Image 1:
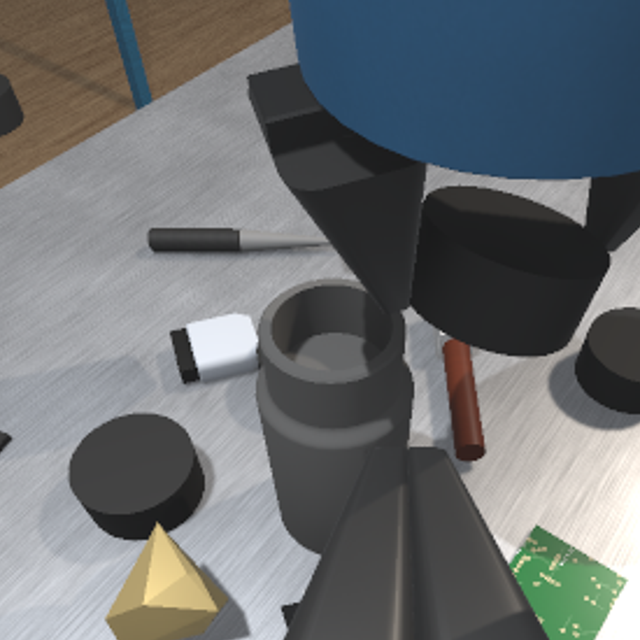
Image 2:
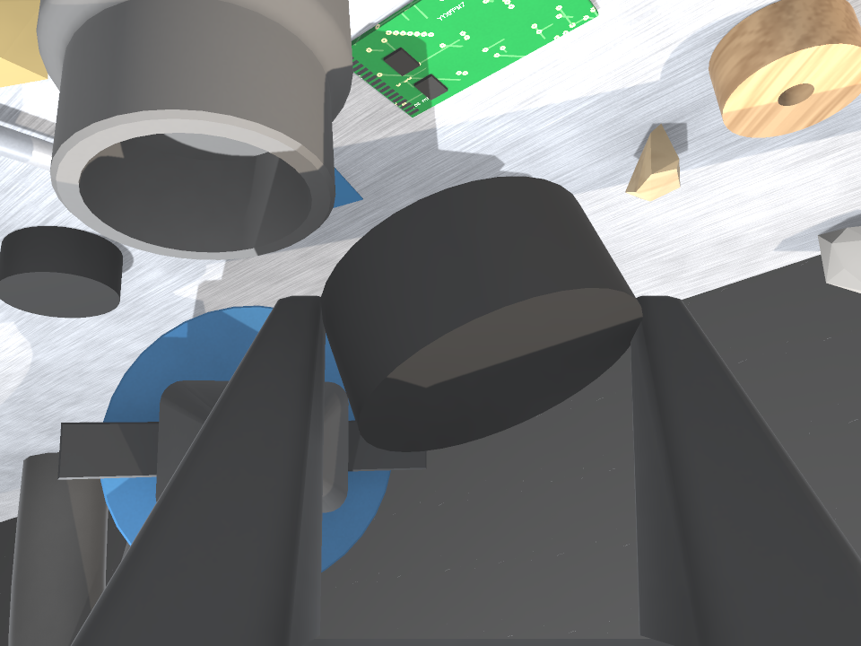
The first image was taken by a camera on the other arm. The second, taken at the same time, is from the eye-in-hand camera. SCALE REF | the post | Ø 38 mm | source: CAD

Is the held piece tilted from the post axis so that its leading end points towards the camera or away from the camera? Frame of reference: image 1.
Towards
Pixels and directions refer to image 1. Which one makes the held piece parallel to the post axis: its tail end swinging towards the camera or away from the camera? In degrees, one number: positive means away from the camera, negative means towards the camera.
-13
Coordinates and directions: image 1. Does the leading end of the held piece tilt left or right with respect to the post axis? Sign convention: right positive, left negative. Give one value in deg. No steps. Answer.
-11
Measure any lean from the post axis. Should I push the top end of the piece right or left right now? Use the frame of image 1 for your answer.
Left
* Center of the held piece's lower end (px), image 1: (486,304)
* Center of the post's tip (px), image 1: (332,325)
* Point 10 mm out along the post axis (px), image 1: (330,294)
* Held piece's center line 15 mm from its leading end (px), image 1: (510,245)
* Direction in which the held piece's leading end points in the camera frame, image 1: [-0.22, 0.70, 0.68]
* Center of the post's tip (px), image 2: (200,201)
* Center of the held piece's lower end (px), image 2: (454,275)
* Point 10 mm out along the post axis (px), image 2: (198,264)
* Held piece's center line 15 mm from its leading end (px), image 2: (492,356)
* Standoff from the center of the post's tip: 9 mm
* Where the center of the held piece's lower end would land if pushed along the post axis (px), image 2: (448,225)
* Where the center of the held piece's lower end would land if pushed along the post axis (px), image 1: (480,331)
